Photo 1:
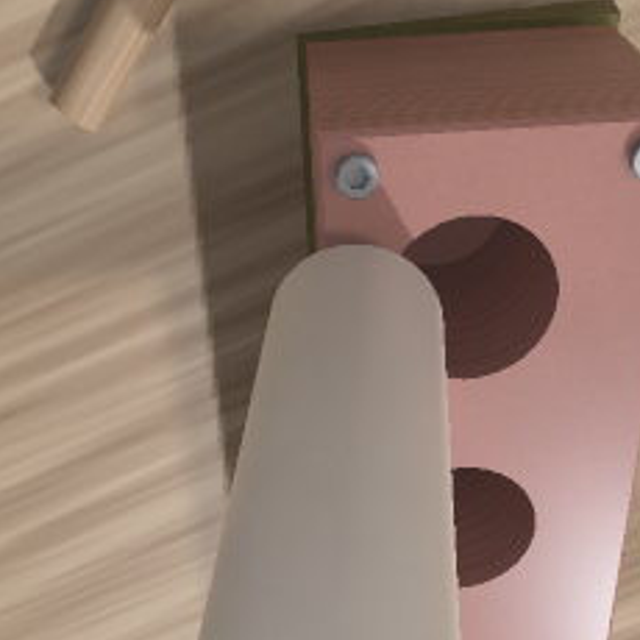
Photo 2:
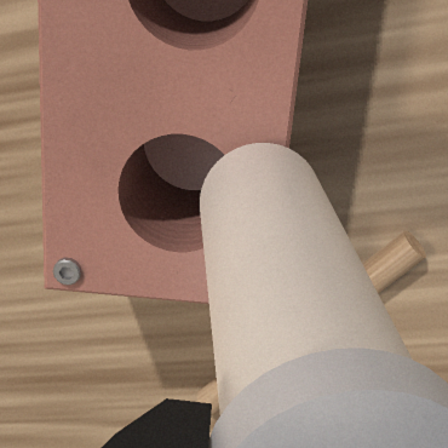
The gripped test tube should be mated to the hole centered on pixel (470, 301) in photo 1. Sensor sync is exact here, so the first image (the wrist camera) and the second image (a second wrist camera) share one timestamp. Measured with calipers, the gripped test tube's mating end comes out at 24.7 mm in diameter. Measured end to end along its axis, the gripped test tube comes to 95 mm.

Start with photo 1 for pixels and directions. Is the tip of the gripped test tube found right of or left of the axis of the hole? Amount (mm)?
16 mm left

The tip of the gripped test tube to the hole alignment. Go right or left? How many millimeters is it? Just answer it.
16 mm right

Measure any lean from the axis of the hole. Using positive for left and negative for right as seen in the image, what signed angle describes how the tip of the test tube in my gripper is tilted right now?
-5°

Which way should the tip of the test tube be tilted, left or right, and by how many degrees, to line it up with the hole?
Left, 5 degrees

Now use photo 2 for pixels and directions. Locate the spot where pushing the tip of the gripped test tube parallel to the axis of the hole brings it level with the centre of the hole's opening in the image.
(260, 197)

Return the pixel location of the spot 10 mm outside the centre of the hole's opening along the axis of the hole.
(175, 211)

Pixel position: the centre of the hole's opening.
(179, 195)

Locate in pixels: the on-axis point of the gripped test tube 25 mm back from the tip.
(274, 248)

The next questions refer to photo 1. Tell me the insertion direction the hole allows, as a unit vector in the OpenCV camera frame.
[-0.02, -0.62, 0.78]

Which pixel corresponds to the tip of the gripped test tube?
(356, 324)

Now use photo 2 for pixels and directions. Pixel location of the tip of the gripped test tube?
(260, 201)

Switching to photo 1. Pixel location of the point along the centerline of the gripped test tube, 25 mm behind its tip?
(348, 416)

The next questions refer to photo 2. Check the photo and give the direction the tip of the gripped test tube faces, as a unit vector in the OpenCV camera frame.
[-0.07, -0.48, 0.87]

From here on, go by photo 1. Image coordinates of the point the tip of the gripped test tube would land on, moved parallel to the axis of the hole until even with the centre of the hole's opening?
(355, 315)

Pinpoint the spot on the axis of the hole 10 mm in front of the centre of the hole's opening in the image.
(480, 333)
